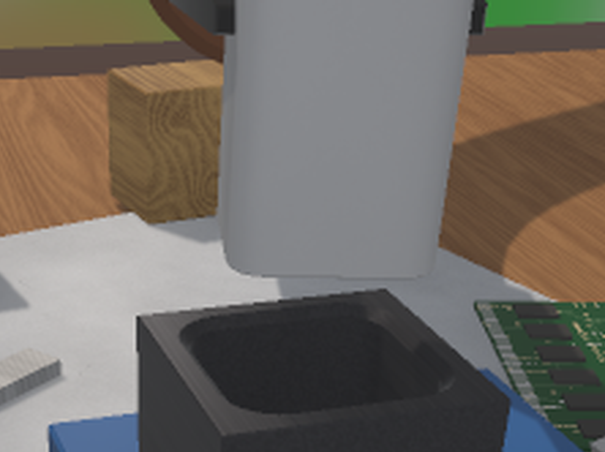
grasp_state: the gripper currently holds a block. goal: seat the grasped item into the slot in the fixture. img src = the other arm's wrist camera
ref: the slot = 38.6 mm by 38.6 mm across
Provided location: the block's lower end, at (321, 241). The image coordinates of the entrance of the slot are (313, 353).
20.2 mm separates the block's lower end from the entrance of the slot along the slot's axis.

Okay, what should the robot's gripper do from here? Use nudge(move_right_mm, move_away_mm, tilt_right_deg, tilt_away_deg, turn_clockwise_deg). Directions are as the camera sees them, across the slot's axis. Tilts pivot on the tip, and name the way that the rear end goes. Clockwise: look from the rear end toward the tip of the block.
nudge(-0.1, 0.0, -1, 0, -14)
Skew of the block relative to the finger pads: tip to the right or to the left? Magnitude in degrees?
left, 1°
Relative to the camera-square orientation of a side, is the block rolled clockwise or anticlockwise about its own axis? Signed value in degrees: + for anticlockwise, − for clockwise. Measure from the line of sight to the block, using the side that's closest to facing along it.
9
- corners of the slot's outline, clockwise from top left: (178, 324), (370, 302), (460, 386), (245, 414)
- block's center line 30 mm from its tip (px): (339, 52)
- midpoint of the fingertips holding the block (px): (351, 21)
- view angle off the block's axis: 71°
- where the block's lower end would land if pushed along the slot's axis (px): (313, 353)
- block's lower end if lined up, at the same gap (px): (321, 242)
